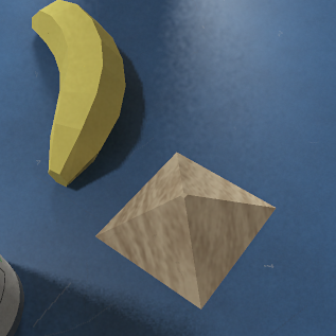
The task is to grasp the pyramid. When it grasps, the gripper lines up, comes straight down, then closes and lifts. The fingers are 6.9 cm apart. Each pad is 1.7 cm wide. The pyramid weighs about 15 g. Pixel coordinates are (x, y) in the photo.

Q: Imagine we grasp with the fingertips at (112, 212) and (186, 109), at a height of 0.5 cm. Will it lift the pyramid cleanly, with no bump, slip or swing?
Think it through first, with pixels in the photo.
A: Way in: a finger hits the pyramid at (124, 223).
Answer: No
